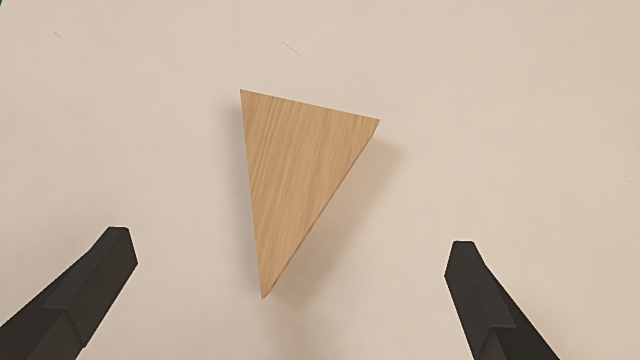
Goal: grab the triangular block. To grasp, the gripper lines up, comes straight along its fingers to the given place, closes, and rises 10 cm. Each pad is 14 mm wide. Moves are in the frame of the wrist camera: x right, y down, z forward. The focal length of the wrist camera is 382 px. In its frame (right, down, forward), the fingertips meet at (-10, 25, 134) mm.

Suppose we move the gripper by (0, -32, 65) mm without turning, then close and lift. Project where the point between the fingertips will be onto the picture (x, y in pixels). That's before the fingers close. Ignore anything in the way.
(299, 167)

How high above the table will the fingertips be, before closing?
10 mm

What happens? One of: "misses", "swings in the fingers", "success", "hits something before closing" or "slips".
success
